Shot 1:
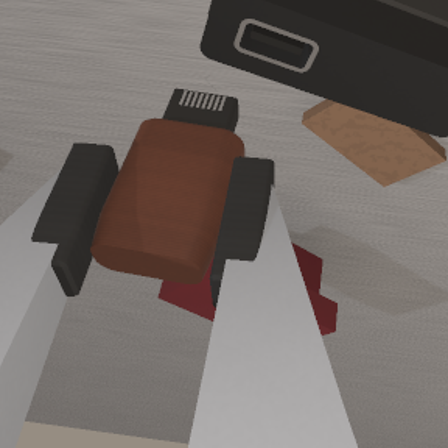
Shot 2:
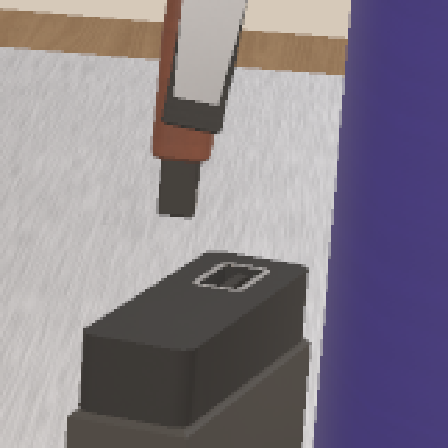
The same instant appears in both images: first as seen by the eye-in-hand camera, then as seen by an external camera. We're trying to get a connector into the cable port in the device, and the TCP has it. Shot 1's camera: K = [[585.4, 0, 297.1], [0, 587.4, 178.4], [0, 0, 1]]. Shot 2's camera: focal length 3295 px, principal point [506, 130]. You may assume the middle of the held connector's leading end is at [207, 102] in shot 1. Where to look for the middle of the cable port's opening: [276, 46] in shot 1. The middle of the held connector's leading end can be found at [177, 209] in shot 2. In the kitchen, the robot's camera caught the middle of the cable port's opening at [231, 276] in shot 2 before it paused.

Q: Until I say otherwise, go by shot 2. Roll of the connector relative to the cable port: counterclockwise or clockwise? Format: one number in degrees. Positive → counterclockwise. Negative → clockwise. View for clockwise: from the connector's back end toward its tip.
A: 17.4
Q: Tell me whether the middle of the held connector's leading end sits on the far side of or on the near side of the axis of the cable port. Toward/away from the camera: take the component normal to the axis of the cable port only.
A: Far side
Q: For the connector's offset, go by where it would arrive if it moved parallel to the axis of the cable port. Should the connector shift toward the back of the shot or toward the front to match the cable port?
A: Toward the front
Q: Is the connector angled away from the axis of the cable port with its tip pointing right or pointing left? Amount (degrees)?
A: 1.1° left
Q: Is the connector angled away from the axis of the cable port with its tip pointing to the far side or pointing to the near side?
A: Near side
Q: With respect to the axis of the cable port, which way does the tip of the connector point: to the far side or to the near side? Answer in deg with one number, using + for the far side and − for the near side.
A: -3.1
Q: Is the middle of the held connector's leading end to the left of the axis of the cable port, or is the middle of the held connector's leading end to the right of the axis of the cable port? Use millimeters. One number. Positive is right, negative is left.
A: -8.9
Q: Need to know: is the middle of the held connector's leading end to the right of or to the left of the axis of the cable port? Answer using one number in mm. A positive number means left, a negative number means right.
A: 8.9
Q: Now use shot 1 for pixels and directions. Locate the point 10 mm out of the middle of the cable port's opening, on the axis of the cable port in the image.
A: [267, 87]
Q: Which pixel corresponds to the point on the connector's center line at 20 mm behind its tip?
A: [174, 190]
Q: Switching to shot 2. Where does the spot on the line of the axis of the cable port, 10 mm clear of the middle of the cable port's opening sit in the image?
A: [237, 211]
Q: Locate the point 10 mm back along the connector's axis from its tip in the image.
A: [183, 144]
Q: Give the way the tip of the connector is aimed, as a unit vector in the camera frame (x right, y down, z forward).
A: [-0.11, 0.98, 0.16]
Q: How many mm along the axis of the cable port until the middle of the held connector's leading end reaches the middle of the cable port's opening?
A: 6.5 mm
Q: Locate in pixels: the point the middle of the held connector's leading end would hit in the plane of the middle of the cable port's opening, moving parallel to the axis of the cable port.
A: [174, 251]
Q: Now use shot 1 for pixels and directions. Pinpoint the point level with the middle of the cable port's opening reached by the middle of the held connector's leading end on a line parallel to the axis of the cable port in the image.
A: [214, 77]
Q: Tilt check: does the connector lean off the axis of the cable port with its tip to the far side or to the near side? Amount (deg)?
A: 0.2° to the far side
